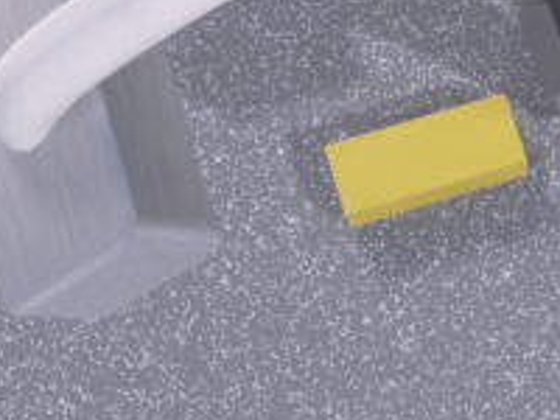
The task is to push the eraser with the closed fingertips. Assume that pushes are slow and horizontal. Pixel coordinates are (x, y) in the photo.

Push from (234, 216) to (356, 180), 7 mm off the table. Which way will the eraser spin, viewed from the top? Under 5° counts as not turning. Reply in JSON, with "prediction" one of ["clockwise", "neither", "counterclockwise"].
{"prediction": "neither"}

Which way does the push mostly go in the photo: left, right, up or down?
right
